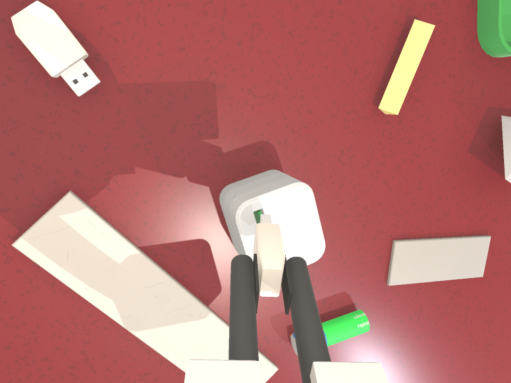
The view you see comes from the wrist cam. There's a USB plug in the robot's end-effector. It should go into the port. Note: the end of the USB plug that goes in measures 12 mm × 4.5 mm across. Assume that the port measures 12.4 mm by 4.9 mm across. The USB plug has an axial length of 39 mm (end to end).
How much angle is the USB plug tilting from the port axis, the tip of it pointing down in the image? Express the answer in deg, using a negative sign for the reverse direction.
-15
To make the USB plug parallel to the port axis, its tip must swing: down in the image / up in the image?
Down
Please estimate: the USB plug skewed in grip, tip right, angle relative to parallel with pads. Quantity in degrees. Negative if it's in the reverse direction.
0
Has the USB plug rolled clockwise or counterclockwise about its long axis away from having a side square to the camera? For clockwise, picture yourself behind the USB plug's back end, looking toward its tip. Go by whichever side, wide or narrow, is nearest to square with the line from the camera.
Clockwise
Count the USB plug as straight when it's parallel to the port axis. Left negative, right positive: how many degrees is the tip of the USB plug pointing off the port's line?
14°
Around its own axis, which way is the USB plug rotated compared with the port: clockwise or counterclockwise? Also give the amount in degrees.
Clockwise, 18°
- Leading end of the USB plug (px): (264, 225)
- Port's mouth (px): (261, 222)
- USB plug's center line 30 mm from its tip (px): (269, 267)
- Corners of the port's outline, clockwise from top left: (252, 211), (262, 208), (269, 231), (259, 235)
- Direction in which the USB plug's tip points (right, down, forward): [-0.05, -0.47, 0.88]
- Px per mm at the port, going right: 2.0
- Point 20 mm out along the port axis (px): (276, 236)
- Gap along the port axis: 4.8 mm
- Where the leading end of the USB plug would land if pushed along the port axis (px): (261, 222)
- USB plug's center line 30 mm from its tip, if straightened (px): (289, 248)
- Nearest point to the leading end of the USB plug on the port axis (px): (264, 225)
